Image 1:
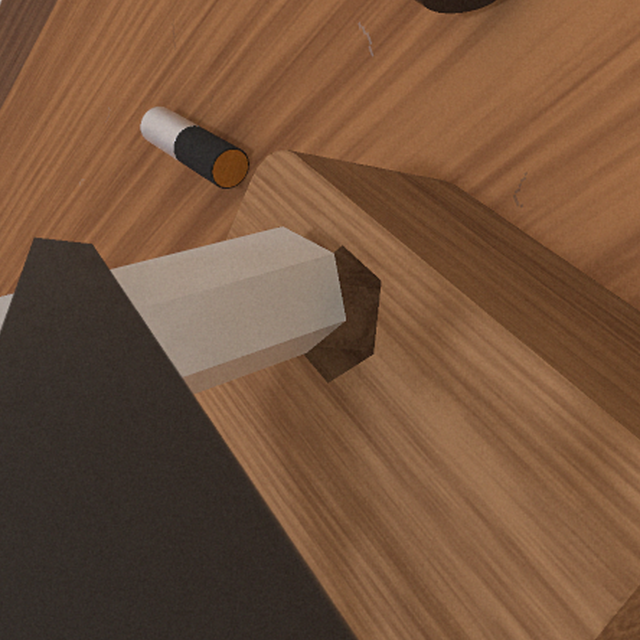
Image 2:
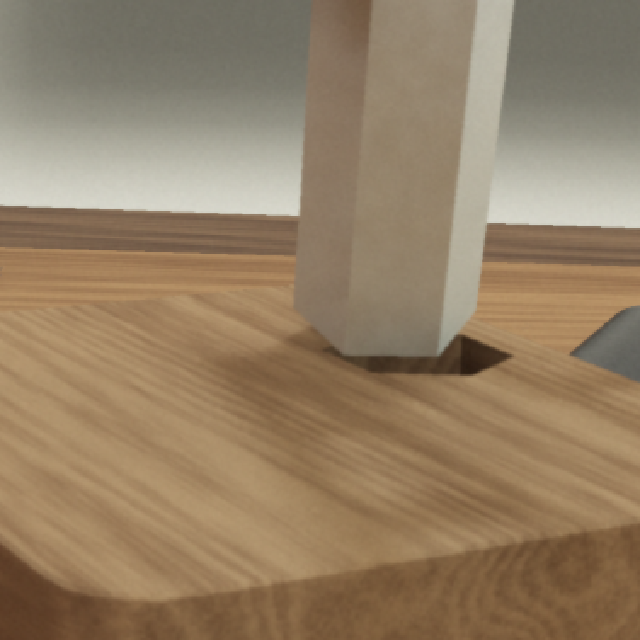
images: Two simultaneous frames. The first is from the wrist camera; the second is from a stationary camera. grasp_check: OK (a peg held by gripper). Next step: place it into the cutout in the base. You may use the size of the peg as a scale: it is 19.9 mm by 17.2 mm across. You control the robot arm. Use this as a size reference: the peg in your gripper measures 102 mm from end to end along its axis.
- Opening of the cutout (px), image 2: (418, 352)

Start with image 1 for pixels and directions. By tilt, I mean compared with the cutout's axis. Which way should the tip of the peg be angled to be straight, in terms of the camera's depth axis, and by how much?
Toward the camera, 13.3°

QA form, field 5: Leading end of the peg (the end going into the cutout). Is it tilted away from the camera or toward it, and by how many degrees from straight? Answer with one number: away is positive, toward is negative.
13.3°
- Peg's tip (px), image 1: (294, 290)

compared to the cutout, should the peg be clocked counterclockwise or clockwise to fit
clockwise

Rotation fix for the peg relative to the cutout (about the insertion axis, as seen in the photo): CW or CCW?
CW
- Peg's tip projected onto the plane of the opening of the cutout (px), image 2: (383, 339)
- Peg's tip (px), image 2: (384, 309)
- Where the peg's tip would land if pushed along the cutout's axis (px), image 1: (312, 292)
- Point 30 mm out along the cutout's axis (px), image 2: (431, 68)
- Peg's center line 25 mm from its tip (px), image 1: (174, 327)

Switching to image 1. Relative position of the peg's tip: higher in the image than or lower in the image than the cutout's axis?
Higher
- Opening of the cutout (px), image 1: (335, 314)

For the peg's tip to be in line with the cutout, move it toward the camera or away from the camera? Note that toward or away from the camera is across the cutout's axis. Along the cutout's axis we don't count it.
Toward

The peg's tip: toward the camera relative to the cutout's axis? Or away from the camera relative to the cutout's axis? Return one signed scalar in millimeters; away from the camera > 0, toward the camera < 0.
6.0
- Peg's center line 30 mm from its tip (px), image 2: (407, 62)

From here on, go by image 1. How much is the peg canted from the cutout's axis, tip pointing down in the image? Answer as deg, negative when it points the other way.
-16.9

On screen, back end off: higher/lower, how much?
Lower, 16.9°
